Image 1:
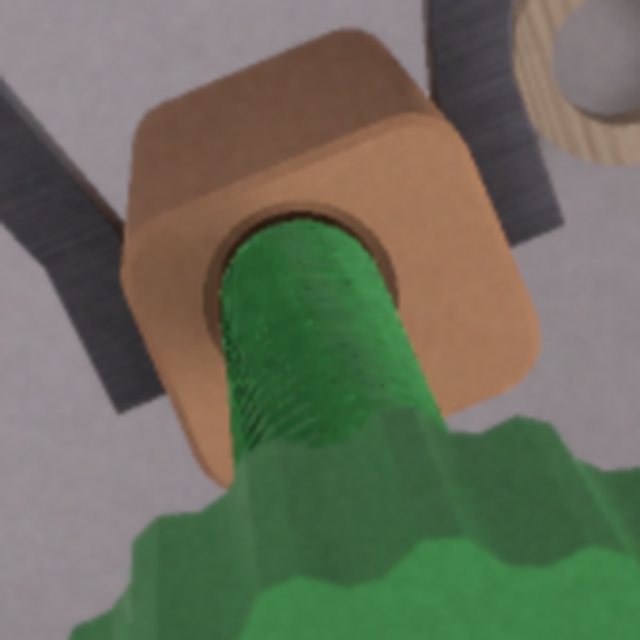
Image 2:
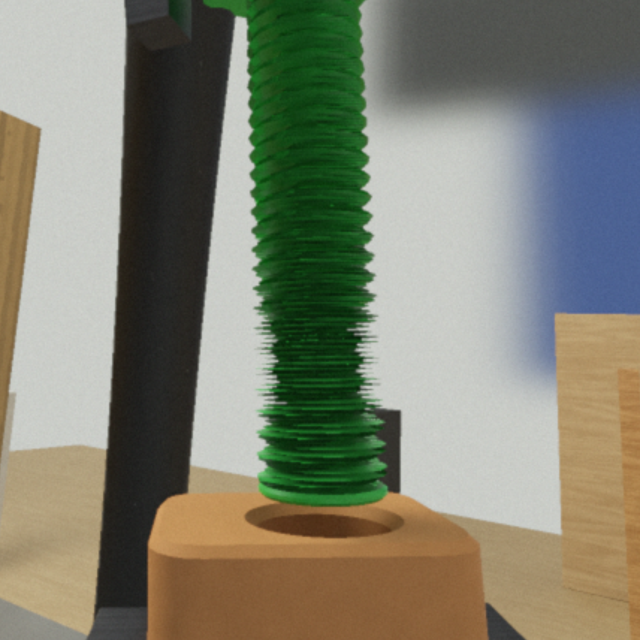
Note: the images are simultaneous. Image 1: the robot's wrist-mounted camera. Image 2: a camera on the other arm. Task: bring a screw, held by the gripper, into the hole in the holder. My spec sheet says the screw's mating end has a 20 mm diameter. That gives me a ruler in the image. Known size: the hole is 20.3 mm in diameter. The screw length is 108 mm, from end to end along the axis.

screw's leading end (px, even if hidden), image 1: [301, 300]
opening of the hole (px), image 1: [300, 298]
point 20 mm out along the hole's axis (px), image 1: [316, 359]
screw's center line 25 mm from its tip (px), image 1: [321, 380]
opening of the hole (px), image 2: [322, 517]
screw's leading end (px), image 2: [321, 493]
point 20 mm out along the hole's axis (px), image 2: [316, 382]
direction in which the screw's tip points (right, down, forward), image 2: [0.01, 0.98, -0.18]
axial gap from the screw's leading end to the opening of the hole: 3.6 mm
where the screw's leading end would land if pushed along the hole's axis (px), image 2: [323, 518]
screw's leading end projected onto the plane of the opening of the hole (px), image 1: [298, 290]
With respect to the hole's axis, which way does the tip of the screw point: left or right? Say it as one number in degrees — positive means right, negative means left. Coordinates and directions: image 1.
0.0
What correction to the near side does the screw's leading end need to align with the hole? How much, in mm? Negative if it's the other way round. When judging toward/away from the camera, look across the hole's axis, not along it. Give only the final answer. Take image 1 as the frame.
-1.0
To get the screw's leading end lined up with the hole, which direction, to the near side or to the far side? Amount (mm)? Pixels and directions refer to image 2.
1.0 mm to the far side
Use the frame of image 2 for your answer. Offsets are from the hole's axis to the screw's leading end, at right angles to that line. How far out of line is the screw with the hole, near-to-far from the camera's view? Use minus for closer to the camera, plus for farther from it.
-1.0 mm
